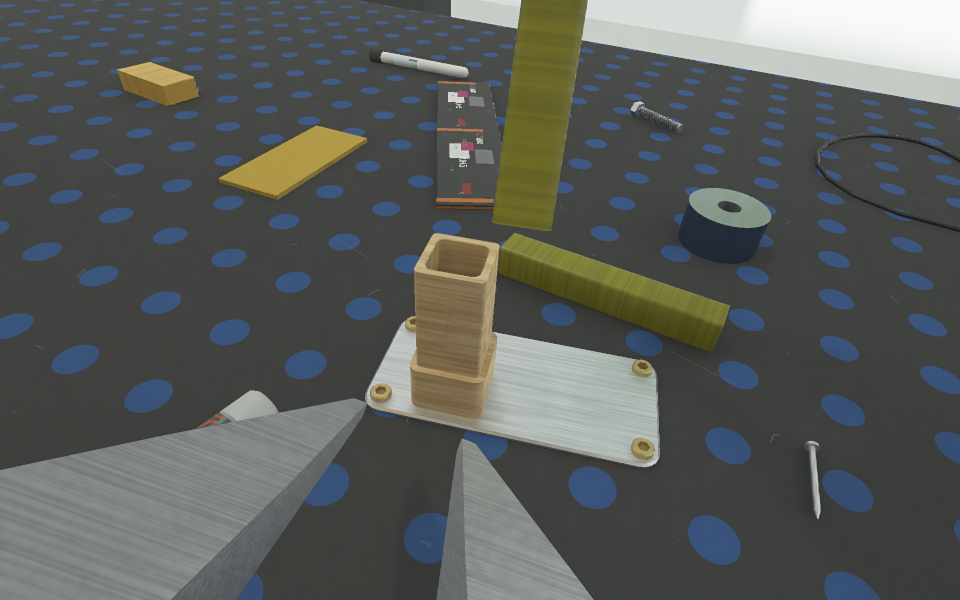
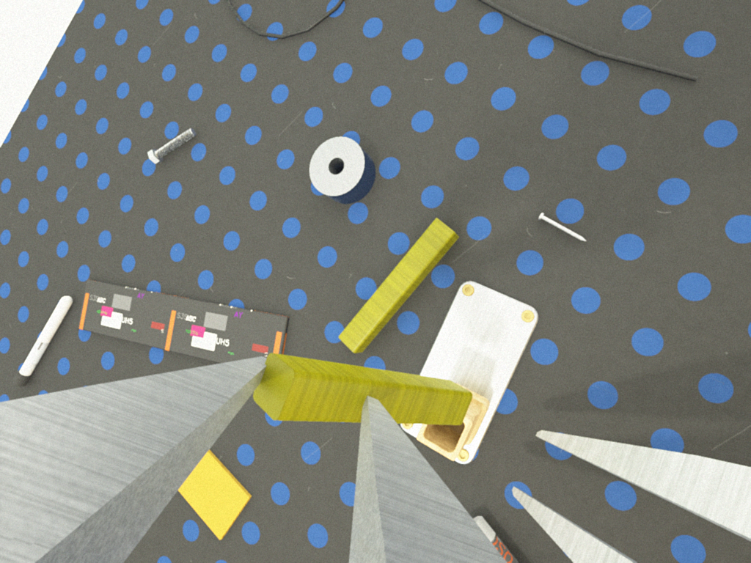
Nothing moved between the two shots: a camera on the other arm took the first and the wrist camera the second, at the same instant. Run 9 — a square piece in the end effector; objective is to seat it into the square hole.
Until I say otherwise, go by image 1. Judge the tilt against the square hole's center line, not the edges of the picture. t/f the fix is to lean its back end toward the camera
true

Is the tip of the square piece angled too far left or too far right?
Too far left

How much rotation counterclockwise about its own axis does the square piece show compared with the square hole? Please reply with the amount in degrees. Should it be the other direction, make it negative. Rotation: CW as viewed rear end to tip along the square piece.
2.9

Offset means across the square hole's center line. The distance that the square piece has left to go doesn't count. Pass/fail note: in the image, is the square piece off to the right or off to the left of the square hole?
Off to the right

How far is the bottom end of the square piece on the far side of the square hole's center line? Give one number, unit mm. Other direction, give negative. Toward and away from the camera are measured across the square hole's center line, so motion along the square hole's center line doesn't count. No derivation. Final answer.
-2.7

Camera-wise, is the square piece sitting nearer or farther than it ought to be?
nearer
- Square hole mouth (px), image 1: (458, 256)
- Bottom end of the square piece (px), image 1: (522, 224)
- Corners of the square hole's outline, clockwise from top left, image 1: (439, 237), (491, 246), (479, 277), (423, 267)
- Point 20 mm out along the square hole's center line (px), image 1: (460, 190)
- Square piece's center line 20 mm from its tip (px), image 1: (534, 141)
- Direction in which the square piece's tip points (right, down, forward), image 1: [-0.13, 0.96, 0.26]
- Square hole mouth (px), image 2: (443, 430)
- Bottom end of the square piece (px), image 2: (453, 401)
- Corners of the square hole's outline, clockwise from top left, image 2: (435, 406), (466, 423), (452, 454), (421, 436)
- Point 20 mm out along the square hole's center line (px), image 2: (433, 441)
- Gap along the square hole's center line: 13.3 mm
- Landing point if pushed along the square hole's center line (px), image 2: (459, 397)
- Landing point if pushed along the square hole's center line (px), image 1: (517, 267)

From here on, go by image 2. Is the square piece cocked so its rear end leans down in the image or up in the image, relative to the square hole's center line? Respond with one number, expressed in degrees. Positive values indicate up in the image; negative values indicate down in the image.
9.5

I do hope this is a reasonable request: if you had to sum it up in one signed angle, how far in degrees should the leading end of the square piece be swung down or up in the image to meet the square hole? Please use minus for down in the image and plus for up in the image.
+9.5°

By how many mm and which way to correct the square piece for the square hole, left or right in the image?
7.0 mm left

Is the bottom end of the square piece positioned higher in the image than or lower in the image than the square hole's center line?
Higher

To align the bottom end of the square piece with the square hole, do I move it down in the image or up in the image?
Down
